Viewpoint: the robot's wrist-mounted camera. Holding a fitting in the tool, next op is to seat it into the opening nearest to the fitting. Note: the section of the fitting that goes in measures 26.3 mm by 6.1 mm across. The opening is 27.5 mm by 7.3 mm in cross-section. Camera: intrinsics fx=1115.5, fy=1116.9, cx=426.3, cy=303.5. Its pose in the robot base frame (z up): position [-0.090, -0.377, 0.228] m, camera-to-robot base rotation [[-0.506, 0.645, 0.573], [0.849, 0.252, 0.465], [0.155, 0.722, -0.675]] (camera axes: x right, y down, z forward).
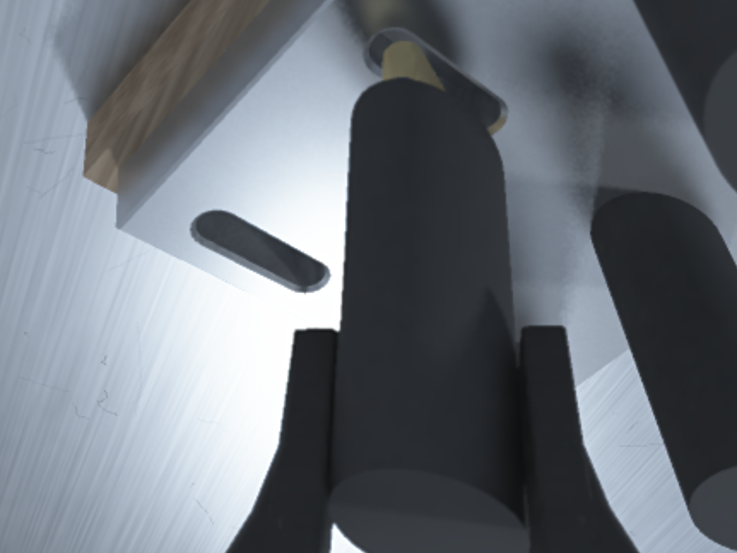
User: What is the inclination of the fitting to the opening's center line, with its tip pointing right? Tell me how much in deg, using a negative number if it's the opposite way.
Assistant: 10

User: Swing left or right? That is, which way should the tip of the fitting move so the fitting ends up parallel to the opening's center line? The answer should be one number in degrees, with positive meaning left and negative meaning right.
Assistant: 10

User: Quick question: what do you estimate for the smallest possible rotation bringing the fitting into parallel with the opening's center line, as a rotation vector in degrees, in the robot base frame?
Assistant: [-3, -12, 0]

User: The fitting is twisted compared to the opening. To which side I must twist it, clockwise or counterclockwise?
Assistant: Counterclockwise

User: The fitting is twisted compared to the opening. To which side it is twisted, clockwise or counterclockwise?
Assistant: Clockwise

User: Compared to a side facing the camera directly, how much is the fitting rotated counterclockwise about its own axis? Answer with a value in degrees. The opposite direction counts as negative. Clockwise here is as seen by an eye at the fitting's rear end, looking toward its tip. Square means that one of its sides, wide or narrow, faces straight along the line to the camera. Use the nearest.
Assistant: 23

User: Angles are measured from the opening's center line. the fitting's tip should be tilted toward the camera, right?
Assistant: no

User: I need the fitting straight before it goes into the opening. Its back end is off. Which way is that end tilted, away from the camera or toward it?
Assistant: Away from the camera.

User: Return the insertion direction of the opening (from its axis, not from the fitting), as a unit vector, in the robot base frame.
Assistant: [0.00, 0.00, -1.00]

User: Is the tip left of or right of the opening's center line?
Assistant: Left

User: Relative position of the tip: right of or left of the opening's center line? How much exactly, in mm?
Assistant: Left, 1.9 mm

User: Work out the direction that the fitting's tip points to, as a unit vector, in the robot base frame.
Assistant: [-0.20, 0.05, -0.98]

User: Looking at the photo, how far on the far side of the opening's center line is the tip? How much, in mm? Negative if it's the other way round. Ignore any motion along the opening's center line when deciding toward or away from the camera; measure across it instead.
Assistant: -0.7

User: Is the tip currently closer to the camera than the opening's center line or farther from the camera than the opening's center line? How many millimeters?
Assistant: Closer, 0.7 mm

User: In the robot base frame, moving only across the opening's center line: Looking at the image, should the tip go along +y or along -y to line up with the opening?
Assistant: +y

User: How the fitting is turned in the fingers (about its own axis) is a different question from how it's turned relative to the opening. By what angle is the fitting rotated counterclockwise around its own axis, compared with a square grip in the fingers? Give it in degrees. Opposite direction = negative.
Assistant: 23

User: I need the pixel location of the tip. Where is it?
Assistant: (429, 96)

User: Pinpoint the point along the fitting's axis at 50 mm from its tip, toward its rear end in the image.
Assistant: (431, 363)

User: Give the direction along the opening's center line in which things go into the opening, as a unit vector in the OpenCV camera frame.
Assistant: [-0.16, -0.72, 0.67]

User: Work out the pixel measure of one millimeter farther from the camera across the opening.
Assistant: 5.0

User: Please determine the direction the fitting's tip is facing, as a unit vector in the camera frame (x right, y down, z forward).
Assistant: [-0.01, -0.82, 0.57]

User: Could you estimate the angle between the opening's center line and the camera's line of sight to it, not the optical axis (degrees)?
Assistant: 37 deg

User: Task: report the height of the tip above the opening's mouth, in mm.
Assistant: 2.9 mm

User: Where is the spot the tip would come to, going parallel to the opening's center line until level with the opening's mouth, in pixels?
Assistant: (426, 85)

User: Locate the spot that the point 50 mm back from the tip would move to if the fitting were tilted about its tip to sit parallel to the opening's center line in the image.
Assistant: (489, 327)
